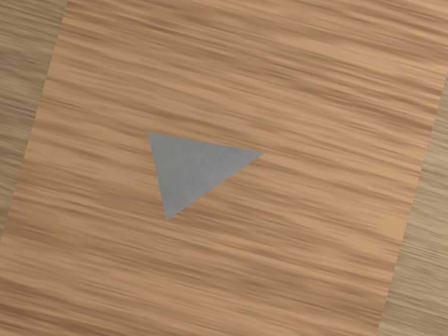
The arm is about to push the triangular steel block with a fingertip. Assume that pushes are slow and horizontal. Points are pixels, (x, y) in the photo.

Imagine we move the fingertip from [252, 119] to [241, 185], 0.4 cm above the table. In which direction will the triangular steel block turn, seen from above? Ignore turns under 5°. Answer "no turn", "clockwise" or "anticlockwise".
clockwise
